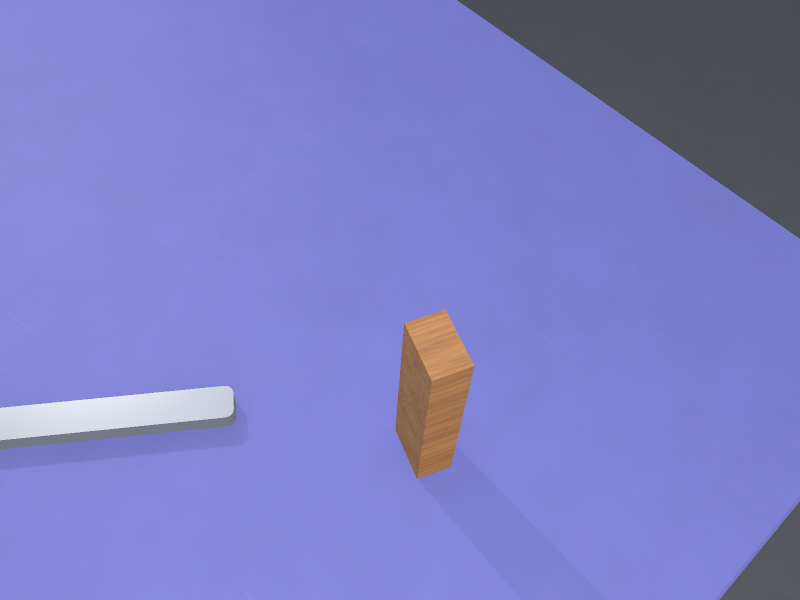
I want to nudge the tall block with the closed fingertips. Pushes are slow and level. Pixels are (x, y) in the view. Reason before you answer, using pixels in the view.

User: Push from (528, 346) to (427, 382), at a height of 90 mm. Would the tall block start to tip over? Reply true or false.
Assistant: Center of mass: (429, 401)
The push is 90 mm up, and the edge of the base is 11 mm past the center of mass.
Tipping takes table friction over about 0.1, and most tables have more.
Answer: true
